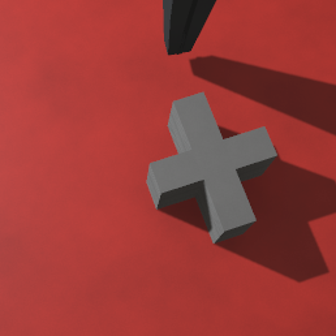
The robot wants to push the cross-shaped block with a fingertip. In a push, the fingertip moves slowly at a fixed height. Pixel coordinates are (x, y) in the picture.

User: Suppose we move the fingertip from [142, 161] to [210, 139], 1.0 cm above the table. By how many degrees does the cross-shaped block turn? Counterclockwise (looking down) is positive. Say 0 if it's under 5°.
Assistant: -28
